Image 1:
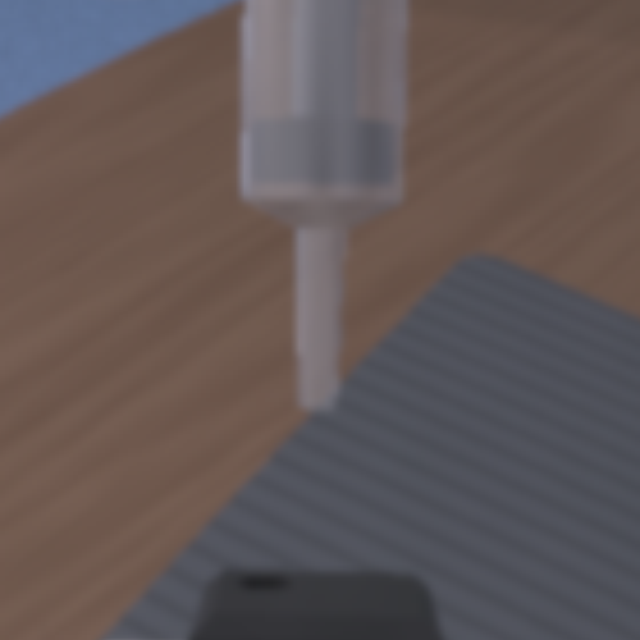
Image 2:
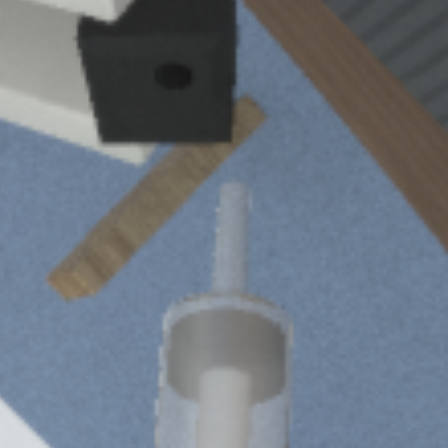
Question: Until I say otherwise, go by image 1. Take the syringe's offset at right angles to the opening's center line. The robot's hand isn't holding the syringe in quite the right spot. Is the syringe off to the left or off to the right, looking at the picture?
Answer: It's off to the right.
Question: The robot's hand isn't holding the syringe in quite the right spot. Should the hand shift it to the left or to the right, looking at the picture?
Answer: It should shift it to the left.
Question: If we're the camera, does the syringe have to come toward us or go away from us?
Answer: toward us
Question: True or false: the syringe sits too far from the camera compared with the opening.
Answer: True
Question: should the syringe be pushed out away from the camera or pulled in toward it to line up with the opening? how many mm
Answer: pulled in toward the camera, 9 mm
